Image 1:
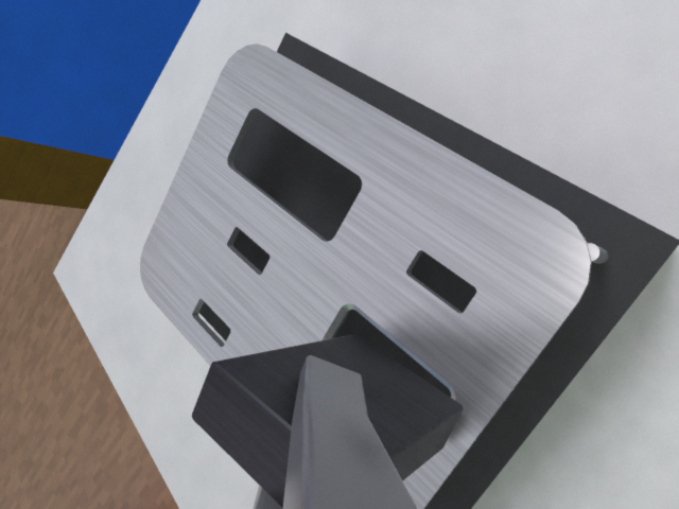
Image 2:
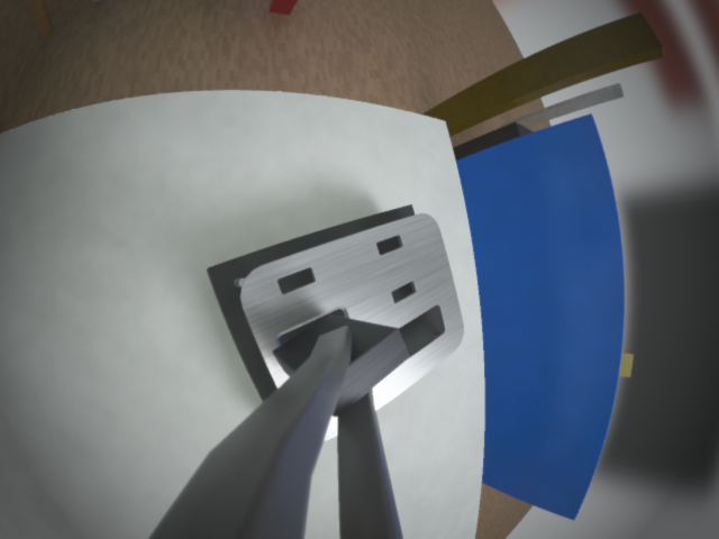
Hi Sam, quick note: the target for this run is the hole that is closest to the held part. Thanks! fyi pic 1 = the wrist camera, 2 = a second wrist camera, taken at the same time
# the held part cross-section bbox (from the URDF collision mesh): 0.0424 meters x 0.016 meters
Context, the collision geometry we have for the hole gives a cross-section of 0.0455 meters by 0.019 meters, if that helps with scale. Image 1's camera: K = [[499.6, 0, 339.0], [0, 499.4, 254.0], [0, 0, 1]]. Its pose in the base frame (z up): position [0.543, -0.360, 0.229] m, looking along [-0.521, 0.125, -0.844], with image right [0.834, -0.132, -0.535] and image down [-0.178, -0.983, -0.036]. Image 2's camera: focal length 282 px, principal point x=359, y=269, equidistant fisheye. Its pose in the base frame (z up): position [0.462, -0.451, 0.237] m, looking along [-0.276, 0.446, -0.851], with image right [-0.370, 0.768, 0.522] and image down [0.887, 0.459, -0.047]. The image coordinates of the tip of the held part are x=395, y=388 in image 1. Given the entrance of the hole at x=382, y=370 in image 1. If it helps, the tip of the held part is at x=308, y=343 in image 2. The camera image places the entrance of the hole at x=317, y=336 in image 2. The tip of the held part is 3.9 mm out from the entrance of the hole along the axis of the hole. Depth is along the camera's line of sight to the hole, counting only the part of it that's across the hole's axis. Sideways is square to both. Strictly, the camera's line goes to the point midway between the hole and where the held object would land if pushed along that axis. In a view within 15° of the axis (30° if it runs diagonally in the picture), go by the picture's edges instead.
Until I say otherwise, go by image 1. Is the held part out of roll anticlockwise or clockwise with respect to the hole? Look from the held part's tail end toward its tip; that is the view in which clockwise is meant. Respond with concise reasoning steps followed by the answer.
Across its tip, its midline runs from x=346, y=353 to x=452, y=427
Matched to the hole, that would run from x=349, y=347 to x=447, y=435
So it's rolled about 8° anticlockwise
Final answer: Anticlockwise
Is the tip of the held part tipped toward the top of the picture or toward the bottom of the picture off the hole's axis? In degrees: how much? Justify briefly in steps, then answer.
Tip at x=395, y=388
50 mm back along its center line: x=301, y=429
If it were straight, that would be at x=301, y=429
The difference has a component of 0.0 px toward the top of the picture
At about 4.49 px/mm, that's 0.0 / 4.49 = 0.0 mm
Its tail end leans asin(0.0 / 50) = 0° that way
Final answer: 0 degrees
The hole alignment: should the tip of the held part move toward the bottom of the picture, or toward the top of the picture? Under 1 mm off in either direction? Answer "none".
Up
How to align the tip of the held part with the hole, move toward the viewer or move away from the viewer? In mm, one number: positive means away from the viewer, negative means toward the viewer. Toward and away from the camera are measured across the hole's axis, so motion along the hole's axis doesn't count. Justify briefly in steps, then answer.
Image 1: tip at x=395, y=388, hole at x=382, y=370
Image 2: tip at x=308, y=343, hole at x=317, y=336
Let g be the gap along the axis, d the offset away from image 1's camera, and s the offset downward in image 1
s ≈ 6.8 mm
In image 1 it looks -2.1 mm out along the axis: 0.49 g + 0.87 d - 0.04 s = -2.1
In image 2 it looks -3.3 mm out along the axis: 0.42 g - 0.23 d - 0.88 s = -3.3
Solving: g = 4.0 mm, d = -4.4 mm
Final answer: 4.4
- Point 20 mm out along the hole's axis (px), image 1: x=351, y=380
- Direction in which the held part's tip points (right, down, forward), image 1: [0.54, 0.04, 0.84]
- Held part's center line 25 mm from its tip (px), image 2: x=326, y=352
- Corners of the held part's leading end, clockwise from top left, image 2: x=272, y=351, x=330, y=314, x=341, y=334, x=285, y=372
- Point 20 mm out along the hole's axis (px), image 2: x=331, y=342
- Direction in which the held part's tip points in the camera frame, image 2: [-0.52, 0.05, 0.85]
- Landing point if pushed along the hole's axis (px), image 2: x=305, y=341
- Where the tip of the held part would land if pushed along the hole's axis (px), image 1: x=401, y=386
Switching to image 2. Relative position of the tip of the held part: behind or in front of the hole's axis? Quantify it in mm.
5.2 mm in front
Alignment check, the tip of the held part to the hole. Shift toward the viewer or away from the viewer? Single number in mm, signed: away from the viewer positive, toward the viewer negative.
5.2
